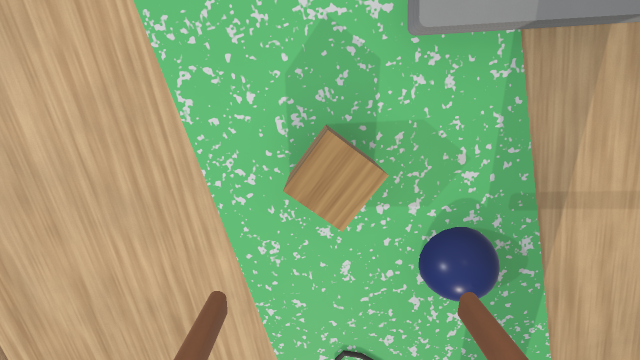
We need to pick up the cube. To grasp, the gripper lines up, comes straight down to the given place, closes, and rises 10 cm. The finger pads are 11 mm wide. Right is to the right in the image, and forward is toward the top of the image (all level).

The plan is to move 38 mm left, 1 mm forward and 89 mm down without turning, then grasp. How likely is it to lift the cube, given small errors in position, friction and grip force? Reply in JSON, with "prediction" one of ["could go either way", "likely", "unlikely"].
{"prediction": "unlikely"}

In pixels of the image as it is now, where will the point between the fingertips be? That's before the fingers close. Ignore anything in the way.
(273, 211)

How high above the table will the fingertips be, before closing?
18 mm

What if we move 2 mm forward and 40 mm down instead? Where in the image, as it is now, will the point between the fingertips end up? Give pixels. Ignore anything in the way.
(336, 246)
